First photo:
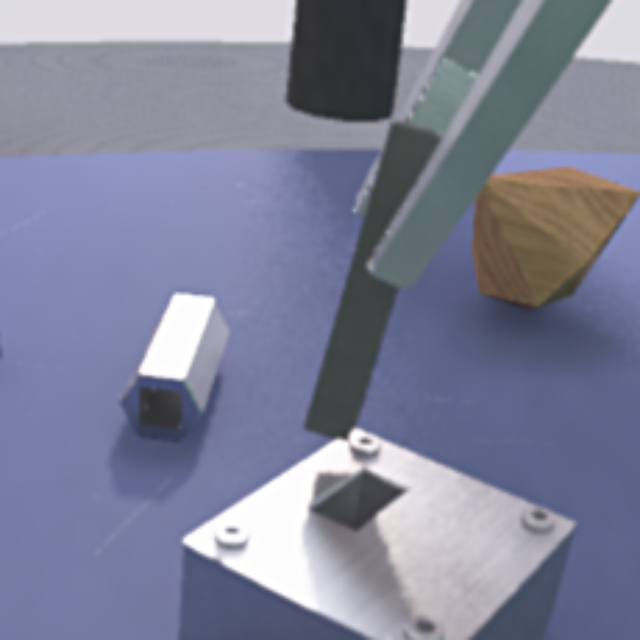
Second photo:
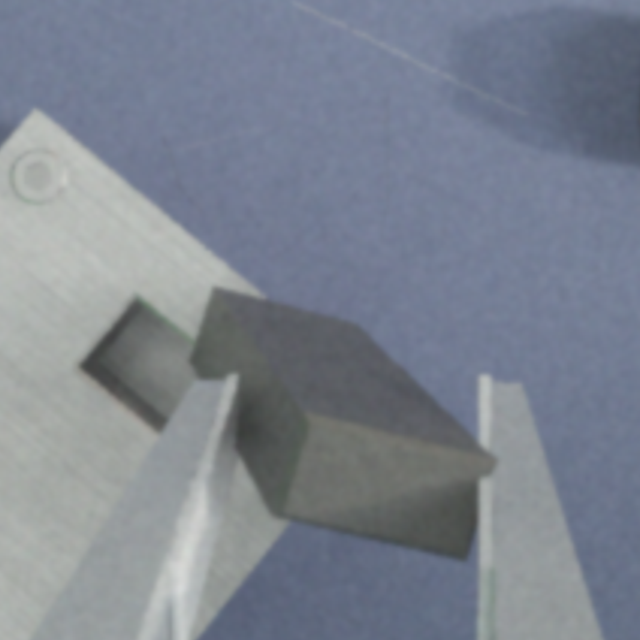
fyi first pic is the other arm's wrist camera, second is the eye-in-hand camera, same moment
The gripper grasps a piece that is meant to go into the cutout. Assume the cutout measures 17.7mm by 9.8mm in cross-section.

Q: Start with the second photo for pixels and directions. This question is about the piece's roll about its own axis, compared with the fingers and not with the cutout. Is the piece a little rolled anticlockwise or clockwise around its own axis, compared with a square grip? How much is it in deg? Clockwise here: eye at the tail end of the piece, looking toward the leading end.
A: Clockwise, 17.3°
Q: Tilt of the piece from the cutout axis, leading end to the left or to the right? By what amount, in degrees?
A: Left, 10.1°
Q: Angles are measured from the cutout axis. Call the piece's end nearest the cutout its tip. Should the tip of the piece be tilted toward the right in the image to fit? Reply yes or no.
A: yes
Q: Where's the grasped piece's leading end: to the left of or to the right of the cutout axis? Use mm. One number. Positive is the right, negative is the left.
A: 12
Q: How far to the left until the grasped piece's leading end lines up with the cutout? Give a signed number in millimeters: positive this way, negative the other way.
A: 12
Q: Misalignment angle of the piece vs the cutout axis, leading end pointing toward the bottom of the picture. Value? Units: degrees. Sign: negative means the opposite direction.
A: -10.8
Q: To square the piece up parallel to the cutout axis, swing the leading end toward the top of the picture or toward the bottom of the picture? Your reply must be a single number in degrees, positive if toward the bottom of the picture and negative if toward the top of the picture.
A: 10.8
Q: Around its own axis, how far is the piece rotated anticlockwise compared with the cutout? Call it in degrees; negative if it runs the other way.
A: 23.4
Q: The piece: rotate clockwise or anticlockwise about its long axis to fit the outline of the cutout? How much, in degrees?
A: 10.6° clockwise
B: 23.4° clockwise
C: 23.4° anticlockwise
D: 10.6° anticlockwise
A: B
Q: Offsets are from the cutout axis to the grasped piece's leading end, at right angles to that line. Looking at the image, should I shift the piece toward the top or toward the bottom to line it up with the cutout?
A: Shift it toward the bottom of the image.
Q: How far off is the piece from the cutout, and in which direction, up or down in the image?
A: 5 mm up
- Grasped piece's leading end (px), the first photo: (331, 425)
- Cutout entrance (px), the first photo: (359, 497)
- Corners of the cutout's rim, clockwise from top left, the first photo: (308, 507), (363, 468), (408, 488), (355, 529)
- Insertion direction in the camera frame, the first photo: [-0.07, 0.87, 0.48]
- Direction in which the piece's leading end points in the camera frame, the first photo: [-0.25, 0.92, 0.30]
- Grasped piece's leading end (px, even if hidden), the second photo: (272, 340)
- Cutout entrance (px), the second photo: (167, 383)
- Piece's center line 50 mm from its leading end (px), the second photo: (373, 470)
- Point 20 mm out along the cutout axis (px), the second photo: (153, 392)
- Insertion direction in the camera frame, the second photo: [-0.10, 0.15, 0.98]
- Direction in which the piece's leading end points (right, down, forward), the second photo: [-0.27, -0.04, 0.96]
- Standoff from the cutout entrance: 8 mm
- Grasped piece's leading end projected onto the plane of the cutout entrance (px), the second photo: (273, 339)
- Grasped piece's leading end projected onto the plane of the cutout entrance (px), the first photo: (326, 461)
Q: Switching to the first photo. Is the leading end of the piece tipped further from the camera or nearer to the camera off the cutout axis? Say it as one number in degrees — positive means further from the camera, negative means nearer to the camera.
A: -12.0
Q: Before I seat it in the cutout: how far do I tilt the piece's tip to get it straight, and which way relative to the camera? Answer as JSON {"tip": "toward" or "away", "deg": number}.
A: {"tip": "away", "deg": 12.0}
